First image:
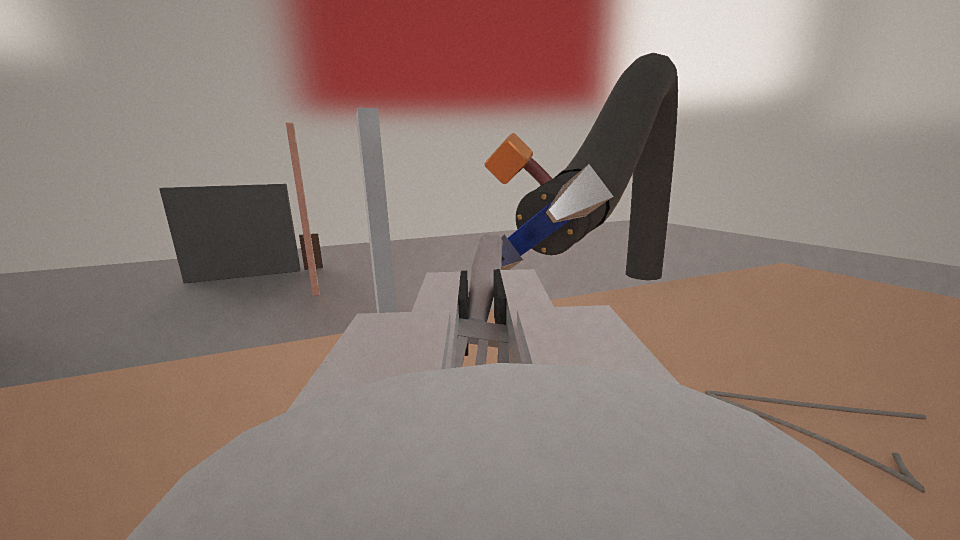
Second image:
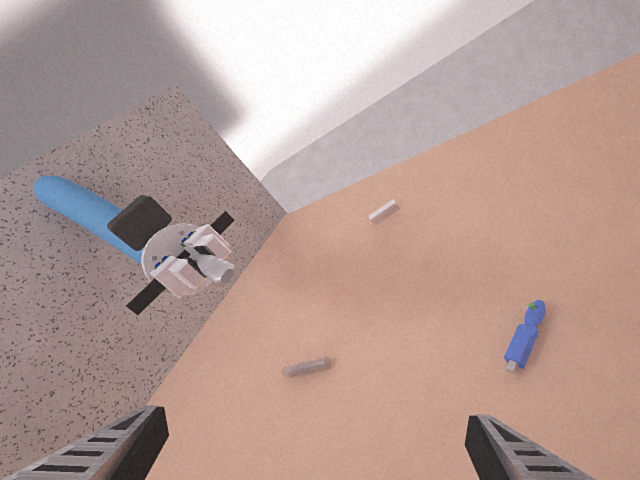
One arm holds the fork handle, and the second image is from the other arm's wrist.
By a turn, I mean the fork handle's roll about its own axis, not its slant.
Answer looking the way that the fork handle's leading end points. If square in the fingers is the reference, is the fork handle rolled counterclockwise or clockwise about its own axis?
clockwise
